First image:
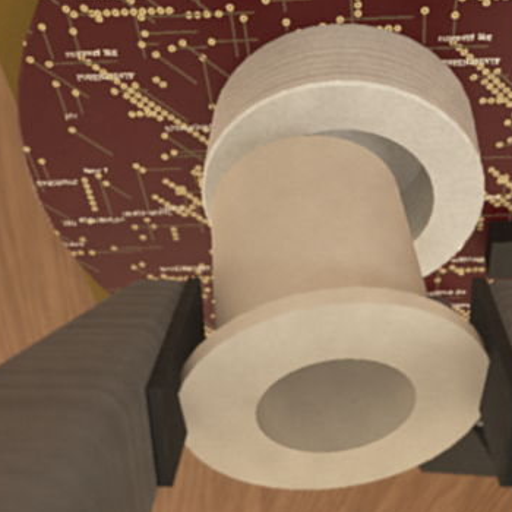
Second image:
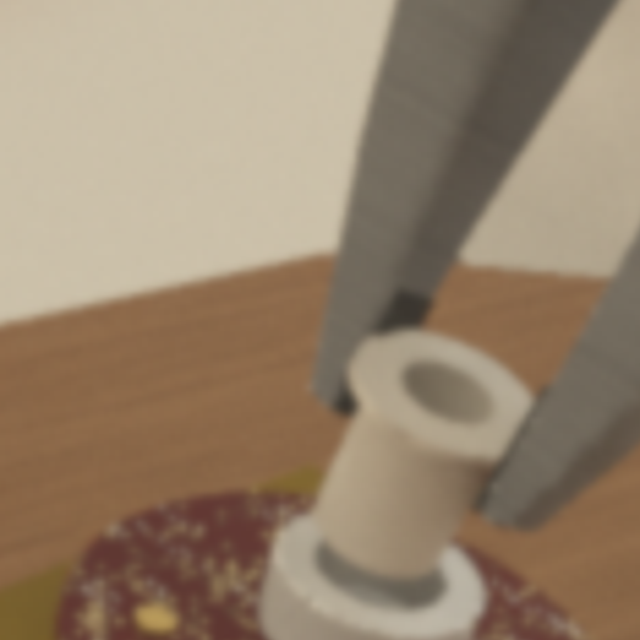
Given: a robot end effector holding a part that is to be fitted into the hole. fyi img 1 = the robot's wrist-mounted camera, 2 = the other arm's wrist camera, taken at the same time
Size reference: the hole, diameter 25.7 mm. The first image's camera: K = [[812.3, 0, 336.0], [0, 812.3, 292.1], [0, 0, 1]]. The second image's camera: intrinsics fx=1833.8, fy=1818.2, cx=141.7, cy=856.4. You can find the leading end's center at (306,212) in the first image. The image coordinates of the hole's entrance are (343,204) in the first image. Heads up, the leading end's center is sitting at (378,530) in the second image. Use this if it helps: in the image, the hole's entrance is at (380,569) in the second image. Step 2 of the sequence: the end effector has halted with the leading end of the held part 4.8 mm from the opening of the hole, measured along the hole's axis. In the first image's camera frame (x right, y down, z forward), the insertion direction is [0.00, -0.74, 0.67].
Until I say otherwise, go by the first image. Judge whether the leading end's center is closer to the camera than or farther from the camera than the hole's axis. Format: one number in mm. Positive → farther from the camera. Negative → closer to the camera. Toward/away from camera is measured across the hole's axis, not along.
-2.6

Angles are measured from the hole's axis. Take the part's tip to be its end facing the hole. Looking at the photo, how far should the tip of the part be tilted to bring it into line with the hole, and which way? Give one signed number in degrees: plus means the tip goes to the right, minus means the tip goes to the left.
7.5°
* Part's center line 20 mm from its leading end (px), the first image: (323,326)
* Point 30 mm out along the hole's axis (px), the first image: (343,376)
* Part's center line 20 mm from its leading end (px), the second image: (421,445)
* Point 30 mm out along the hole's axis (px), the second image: (429,429)
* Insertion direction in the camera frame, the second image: [-0.19, 0.71, 0.68]
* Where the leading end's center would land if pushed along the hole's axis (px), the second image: (371,551)
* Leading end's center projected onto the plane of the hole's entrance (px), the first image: (307,189)

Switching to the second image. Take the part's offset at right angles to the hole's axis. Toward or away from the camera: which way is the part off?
Away from the camera

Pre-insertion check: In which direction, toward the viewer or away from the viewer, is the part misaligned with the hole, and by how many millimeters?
Away from the viewer, 4.9 mm
